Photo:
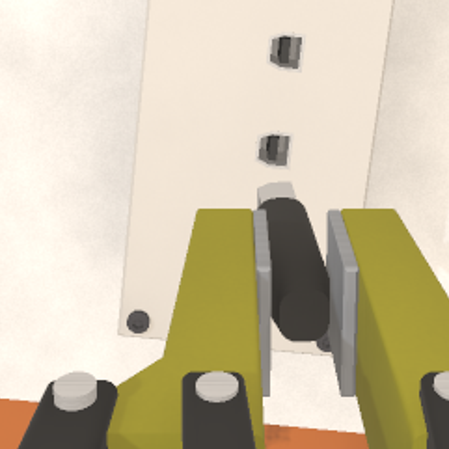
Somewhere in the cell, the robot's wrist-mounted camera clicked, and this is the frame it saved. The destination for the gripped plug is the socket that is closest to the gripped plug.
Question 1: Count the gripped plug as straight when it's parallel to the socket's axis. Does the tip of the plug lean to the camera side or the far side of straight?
It leans to the camera side, by 4°.
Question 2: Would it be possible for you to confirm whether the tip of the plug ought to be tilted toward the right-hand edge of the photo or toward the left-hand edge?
It ought to be tilted toward the right-hand edge.
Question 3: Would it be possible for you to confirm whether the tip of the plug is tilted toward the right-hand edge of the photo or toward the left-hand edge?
It is tilted toward the left-hand edge.
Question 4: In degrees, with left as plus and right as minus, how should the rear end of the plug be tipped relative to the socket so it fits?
+3°
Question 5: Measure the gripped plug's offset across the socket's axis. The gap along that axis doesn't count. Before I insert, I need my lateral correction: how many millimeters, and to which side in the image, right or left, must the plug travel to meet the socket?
1.6 mm, right
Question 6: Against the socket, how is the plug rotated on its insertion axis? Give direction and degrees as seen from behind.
Anticlockwise 6°
